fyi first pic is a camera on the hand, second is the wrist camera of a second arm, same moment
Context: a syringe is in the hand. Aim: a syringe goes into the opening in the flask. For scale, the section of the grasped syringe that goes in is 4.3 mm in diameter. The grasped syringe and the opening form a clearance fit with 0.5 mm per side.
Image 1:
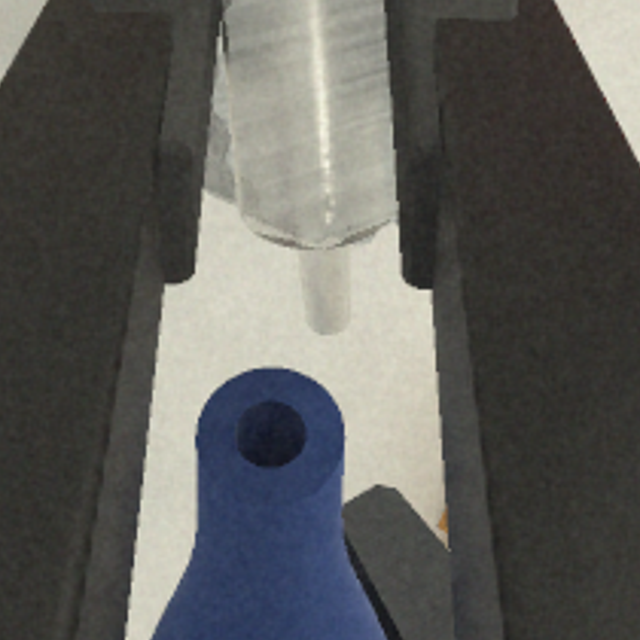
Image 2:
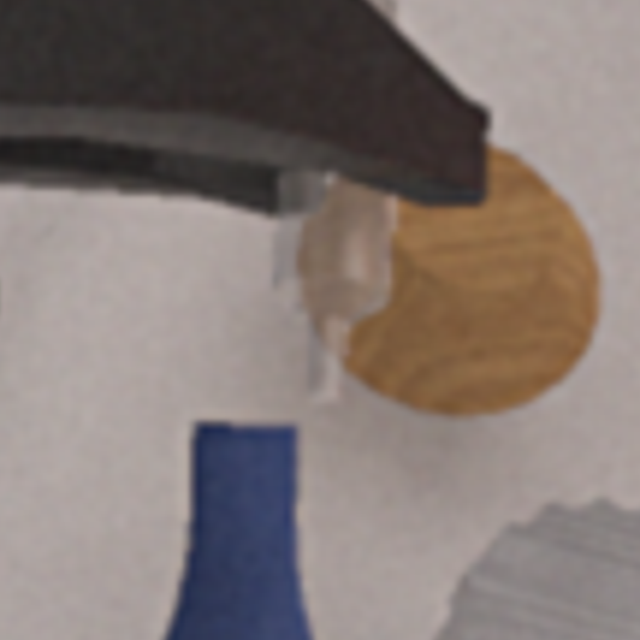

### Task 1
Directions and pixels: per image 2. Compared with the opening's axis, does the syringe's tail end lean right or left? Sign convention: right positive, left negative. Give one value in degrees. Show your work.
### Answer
Tip at (323, 397)
20 mm back along its center line: (335, 215)
If it were straight, that would be at (328, 205)
The difference has a component of 7.9 px right
At about 9.55 px/mm, that's 7.9 / 9.55 = 0.8 mm
Its tail end leans asin(0.8 / 20) = 2° that way, so its tip points left
=> 2
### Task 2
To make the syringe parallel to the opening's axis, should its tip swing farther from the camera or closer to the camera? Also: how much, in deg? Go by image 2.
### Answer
Farther, 12°
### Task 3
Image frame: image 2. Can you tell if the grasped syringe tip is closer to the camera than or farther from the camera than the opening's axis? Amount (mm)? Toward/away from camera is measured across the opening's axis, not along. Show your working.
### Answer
Image 2: tip at (323, 397), opening at (245, 423)
Image 1: tip at (328, 319), opening at (270, 433)
Let g be the gap along the axis, d the offset away from image 2's camera, and s the offset to the right in image 2
s ≈ 7.8 mm
In image 2 it looks 2.9 mm out along the axis: 1.0 g + 0.01 d = 2.9
In image 1 it looks 7.7 mm out along the axis: 0.58 g + 0.67 d + 0.46 s = 7.7
Solving: g = 2.9 mm, d = 3.7 mm
=> Farther, 3.7 mm
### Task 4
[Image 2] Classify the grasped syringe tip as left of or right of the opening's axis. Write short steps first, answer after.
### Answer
Tip at (323, 397), opening at (245, 423)
Gap along the axis ≈ 2.9 mm
Pushed straight in, it lands at (322, 425)
Its miss has a component of 76.8 px right
Scale that way ≈ 9.82 px/mm
Offset = 76.8 / 9.82 = 7.8 mm
=> Right
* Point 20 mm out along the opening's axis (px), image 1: (272, 238)
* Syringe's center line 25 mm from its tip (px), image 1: (306, 28)
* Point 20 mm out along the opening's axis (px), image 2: (251, 225)
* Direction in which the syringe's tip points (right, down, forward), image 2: [-0.08, 0.99, -0.07]
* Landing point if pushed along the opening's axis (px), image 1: (328, 344)
